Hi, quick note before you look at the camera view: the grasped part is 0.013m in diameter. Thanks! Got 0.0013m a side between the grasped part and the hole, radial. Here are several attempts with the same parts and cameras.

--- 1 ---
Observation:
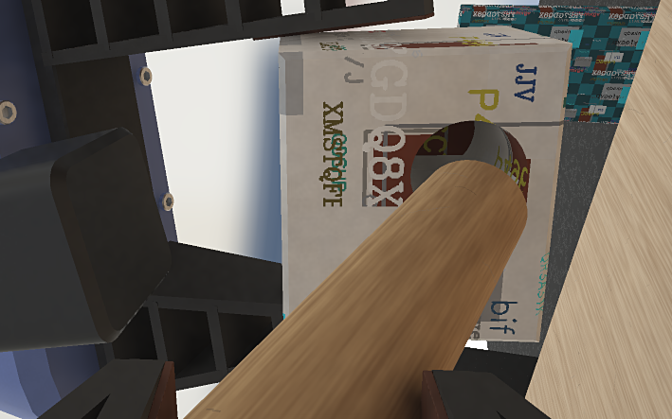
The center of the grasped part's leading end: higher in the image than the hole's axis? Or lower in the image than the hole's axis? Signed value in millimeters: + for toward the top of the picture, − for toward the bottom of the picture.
-2

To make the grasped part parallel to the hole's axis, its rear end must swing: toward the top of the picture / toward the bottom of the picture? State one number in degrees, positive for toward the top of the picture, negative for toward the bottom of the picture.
+2

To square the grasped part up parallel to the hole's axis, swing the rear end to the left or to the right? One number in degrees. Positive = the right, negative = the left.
+29

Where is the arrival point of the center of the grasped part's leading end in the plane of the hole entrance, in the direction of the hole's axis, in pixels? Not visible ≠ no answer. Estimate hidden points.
(461, 190)

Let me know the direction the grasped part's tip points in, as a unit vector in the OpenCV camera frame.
[0.59, -0.25, 0.77]

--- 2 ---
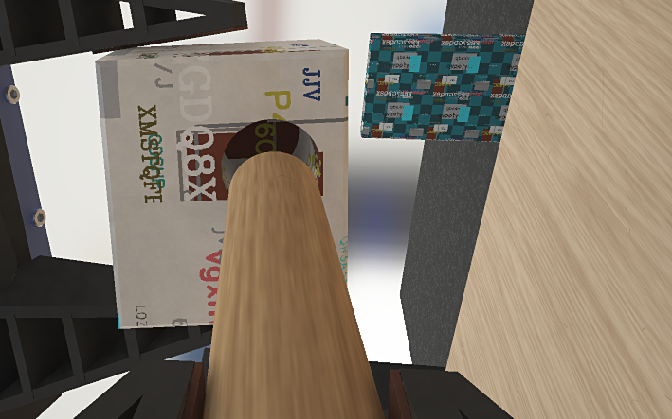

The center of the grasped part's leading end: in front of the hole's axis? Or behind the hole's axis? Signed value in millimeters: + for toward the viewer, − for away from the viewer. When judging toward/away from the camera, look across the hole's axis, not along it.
-2

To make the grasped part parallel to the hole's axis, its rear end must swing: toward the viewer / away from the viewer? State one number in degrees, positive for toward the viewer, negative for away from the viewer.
+2

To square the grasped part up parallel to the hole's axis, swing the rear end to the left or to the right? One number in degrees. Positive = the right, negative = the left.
+5

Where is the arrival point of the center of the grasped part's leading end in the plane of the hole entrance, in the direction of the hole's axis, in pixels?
(269, 180)

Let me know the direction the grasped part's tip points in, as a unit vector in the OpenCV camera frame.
[0.07, -0.27, 0.96]

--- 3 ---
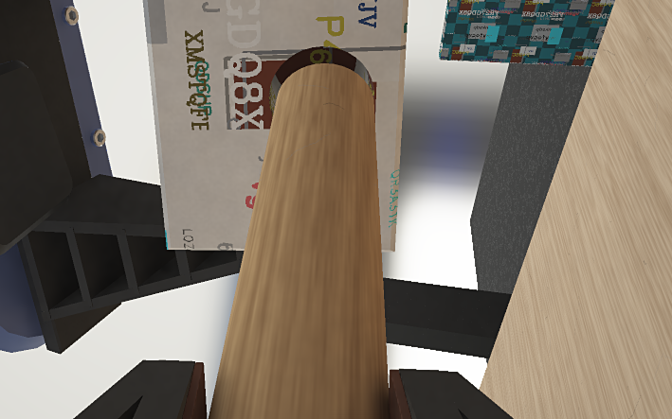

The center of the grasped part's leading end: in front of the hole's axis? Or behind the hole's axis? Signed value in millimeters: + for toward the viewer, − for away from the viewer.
+2

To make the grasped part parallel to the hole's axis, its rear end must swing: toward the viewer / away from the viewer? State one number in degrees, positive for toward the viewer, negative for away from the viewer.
+12

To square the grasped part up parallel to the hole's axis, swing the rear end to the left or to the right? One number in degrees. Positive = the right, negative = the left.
+8

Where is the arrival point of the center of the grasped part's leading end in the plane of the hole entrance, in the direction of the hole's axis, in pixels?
(321, 86)

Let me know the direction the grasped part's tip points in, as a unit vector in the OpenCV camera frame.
[0.19, -0.55, 0.81]

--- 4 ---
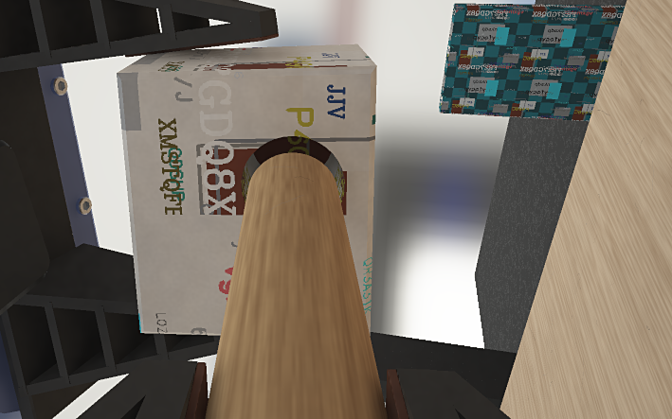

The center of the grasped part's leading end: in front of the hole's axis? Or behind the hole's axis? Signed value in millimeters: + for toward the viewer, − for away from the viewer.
0

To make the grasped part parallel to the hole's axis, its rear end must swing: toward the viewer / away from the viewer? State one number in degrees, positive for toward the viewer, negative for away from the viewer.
0

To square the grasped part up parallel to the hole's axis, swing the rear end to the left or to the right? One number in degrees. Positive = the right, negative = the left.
0

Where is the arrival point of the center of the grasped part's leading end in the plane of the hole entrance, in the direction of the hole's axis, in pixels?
(292, 185)

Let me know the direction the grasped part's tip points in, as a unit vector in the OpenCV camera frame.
[0.12, -0.27, 0.95]
